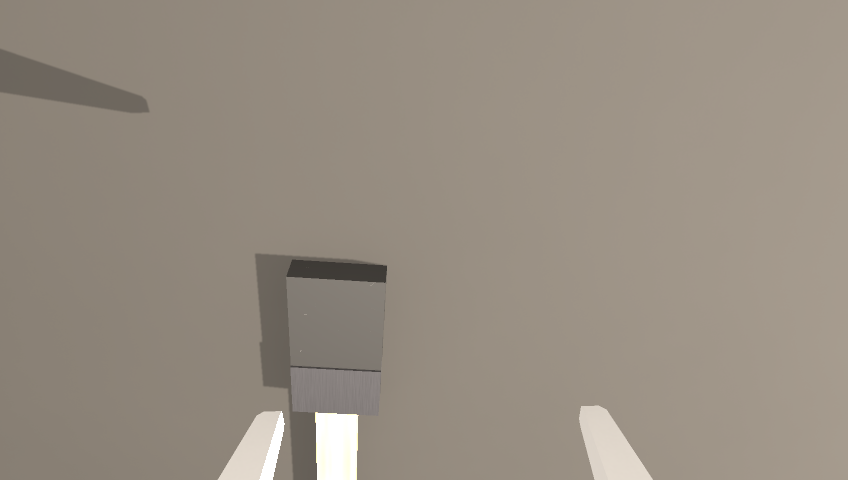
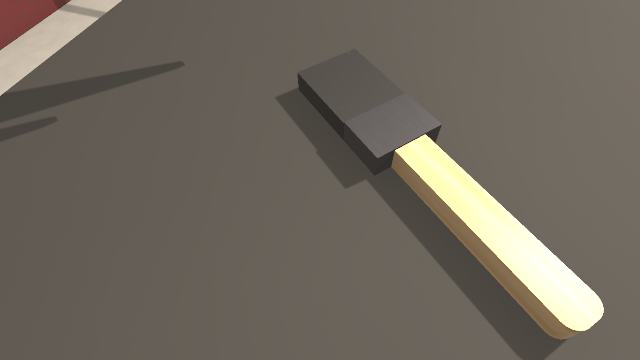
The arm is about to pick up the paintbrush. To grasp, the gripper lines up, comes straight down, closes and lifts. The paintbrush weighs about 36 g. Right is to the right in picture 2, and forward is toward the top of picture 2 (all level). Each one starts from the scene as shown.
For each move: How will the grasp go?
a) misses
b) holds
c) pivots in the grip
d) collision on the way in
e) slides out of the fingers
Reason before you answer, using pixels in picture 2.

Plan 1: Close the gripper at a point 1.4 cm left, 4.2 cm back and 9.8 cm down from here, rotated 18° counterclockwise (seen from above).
Open fingertips: [284, 93] and [348, 33]
Their height above the table: 0.9 cm
Way in: clear.
The fingers overlap it by 0.3 cm from their tips.
They meet a corner or a slope.
That's too steep for friction to hold.
Answer: e

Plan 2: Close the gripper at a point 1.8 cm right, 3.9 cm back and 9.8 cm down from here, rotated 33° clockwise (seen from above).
Open fingertips: [319, 59] and [430, 52]
Their height above the table: 0.9 cm
Way in: clear.
The fingers overlap it by 0.3 cm from their tips.
They meet a corner or a slope.
That's too steep for friction to hold.
Answer: e

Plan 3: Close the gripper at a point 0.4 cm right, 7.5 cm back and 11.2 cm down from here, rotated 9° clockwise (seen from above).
Open fingertips: [300, 141] and [401, 100]
Their height above the table: -0.5 cm
Way in: a finger hits the table at [406, 89].
Answer: d

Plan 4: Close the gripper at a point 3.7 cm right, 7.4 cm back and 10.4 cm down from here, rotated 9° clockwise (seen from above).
Open fingertips: [364, 129] and [462, 88]
Their height above the table: 0.3 cm
Way in: a finger hits the paintbrush at [367, 118].
Answer: d

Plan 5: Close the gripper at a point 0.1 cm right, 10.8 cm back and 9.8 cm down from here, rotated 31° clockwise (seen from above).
Open fingertips: [283, 159] and [419, 146]
Their height above the table: 0.8 cm
Way in: a finger hits the paintbrush at [419, 138].
Answer: d
